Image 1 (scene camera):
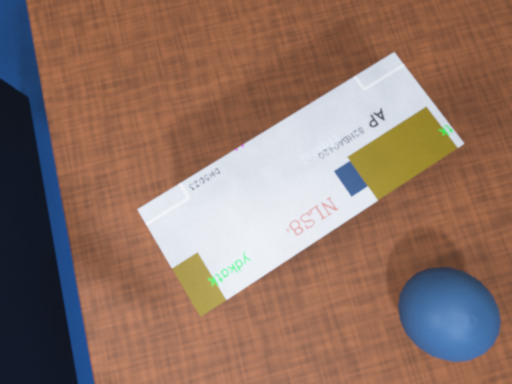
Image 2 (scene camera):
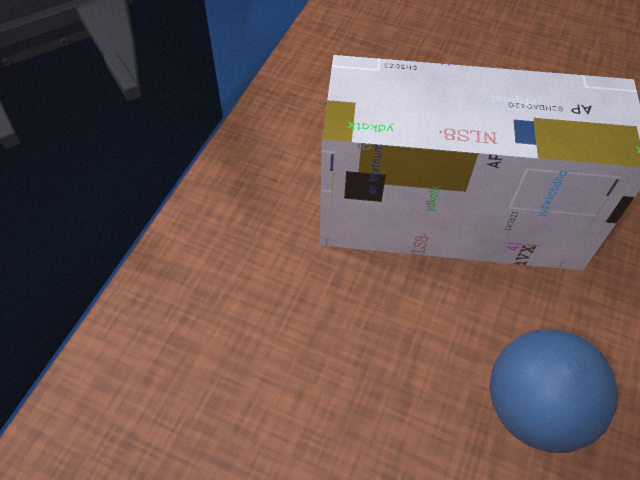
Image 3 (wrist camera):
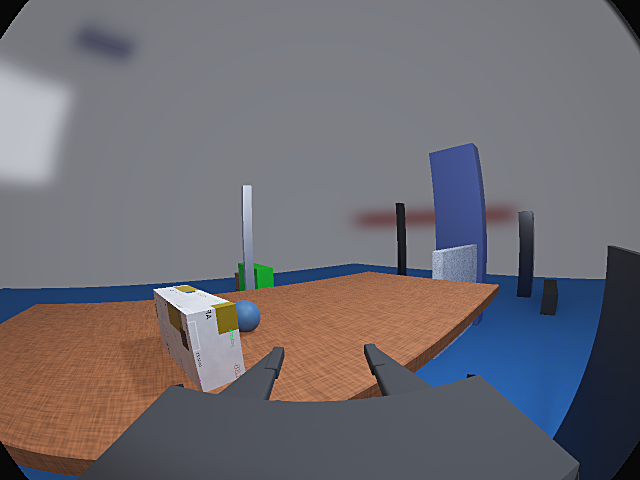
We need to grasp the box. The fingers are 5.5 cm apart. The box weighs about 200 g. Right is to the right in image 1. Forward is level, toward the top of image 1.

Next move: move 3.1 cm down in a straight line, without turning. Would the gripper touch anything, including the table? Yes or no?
No
